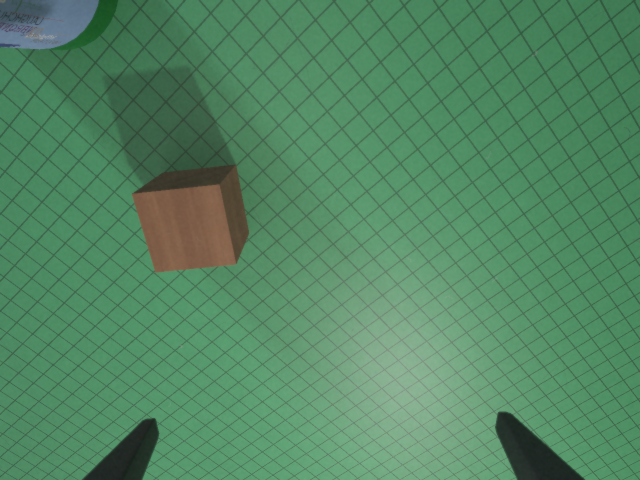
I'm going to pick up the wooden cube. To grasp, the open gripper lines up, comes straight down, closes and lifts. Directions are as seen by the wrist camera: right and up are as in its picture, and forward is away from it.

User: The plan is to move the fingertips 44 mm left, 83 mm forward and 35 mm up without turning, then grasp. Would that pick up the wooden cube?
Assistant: No
